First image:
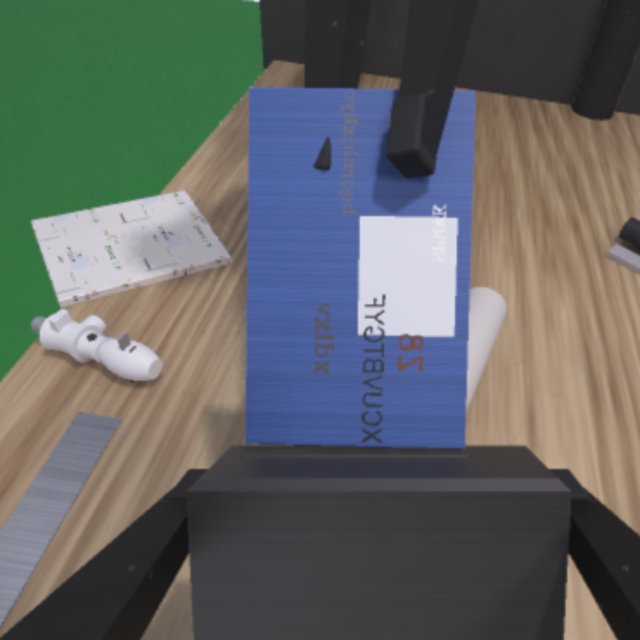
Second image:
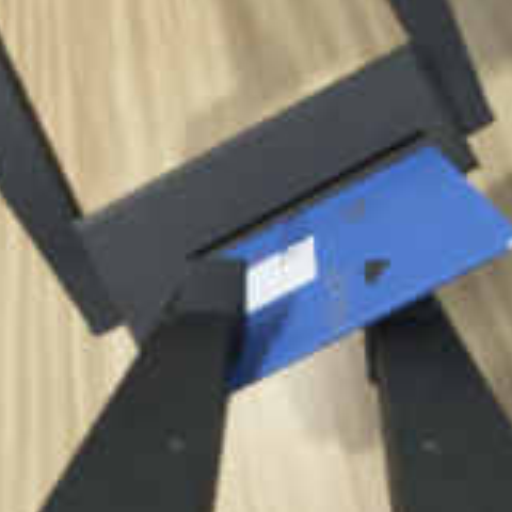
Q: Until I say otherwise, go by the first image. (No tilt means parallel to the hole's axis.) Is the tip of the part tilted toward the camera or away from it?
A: toward
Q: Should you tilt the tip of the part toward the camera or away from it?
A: away
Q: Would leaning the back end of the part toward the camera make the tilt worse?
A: No
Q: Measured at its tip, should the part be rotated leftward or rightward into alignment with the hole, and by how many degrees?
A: Rightward, 2°
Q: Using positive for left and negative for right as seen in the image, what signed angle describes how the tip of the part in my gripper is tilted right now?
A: 2°
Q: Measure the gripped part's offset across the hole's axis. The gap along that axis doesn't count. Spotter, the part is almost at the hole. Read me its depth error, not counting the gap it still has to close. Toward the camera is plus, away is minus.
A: -3 mm
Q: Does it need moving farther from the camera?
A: No.
